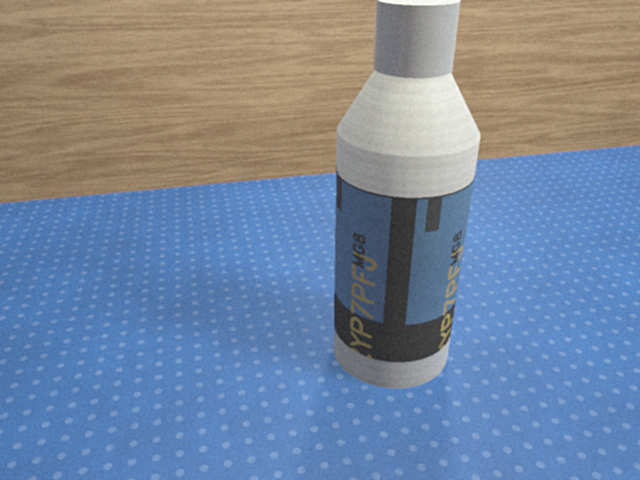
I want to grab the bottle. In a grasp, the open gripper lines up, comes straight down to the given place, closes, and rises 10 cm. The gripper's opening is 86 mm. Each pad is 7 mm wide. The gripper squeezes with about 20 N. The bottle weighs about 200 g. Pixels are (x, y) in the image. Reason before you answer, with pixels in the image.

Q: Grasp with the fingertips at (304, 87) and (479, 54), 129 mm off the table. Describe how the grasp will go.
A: Way in: clear.
The fingers overlap it by 24 mm from their tips.
Width at the pads: 27 mm
Once gripped, the pads press on it about 5° from head-on.
Weight: about 200 g
Center of mass: (399, 228), 5 mm horizontally from the middle of where it's gripped
The pads can hold that.
Answer: It's held firmly, and lifts cleanly.
